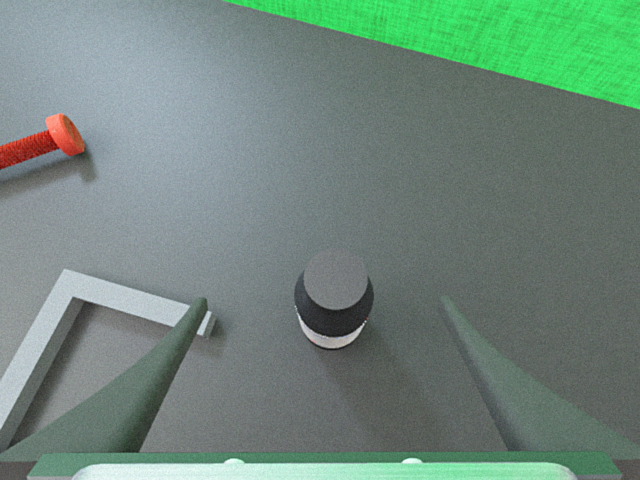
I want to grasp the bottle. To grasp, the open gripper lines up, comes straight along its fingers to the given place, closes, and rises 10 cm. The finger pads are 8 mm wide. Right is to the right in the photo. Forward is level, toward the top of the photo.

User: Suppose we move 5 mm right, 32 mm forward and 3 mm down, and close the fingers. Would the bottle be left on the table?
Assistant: Yes

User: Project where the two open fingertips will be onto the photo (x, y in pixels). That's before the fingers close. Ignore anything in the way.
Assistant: (229, 230) and (437, 229)

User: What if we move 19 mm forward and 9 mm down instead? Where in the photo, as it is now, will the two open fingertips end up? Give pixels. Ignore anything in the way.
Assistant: (218, 265) and (426, 264)

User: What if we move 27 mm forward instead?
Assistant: (214, 239) and (429, 238)
